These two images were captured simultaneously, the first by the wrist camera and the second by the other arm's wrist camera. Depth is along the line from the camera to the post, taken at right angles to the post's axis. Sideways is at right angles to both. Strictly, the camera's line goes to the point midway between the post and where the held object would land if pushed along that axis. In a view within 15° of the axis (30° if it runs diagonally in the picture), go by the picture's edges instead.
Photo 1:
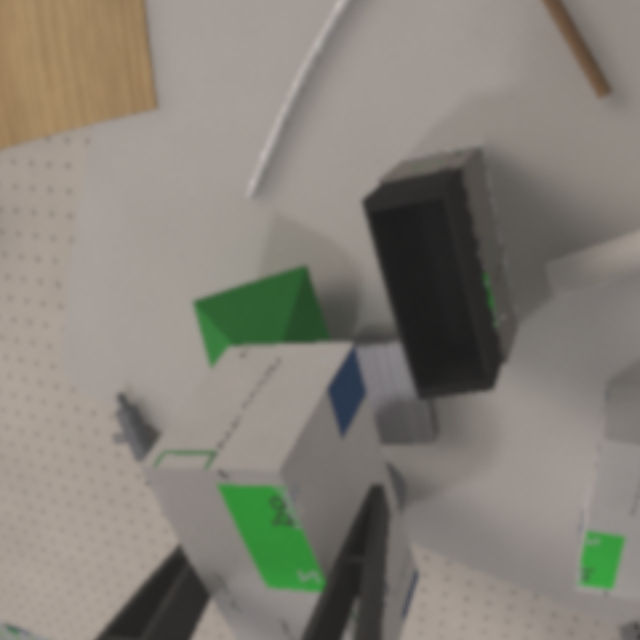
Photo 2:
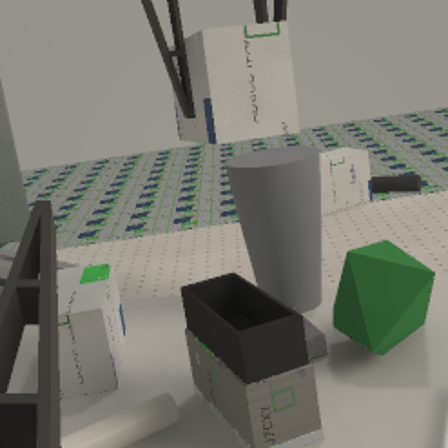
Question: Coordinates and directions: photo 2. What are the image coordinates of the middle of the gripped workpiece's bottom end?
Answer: (234, 137)

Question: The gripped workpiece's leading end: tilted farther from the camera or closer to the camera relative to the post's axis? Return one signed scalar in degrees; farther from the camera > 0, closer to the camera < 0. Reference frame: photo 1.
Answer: -6

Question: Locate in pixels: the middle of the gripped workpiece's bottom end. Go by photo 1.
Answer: (330, 470)

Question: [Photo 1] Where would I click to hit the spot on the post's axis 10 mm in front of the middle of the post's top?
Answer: (419, 315)

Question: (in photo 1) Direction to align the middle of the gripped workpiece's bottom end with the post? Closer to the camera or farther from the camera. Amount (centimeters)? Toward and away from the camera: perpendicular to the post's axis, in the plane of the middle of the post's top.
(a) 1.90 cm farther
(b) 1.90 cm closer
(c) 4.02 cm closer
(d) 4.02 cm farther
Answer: b

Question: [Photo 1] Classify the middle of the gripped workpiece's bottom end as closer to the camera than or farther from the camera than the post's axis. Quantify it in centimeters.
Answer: 1.90 cm farther

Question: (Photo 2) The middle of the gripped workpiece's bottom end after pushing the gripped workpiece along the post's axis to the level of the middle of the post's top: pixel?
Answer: (255, 280)

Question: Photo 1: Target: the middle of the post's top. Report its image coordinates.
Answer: (429, 298)

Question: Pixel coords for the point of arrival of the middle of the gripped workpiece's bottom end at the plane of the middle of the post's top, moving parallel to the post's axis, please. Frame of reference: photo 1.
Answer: (394, 353)

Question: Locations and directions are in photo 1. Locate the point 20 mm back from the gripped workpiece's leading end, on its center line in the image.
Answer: (296, 541)

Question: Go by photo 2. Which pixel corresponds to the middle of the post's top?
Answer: (236, 300)

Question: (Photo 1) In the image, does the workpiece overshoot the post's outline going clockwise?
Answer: Yes.

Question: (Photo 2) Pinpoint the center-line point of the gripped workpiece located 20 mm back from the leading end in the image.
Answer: (226, 79)

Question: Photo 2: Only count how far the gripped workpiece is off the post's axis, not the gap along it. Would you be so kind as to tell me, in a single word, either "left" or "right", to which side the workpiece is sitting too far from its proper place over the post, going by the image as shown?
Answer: right

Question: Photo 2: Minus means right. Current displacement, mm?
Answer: -7.8 mm

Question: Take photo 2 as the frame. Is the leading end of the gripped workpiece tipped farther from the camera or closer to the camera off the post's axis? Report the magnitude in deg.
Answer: 6° closer

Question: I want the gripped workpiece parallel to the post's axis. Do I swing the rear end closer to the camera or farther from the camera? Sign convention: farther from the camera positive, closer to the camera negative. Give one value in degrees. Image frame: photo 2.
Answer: -6

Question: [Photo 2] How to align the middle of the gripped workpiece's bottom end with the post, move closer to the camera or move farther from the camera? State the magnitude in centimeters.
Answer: 1.74 cm closer

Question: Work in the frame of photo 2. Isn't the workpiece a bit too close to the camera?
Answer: No
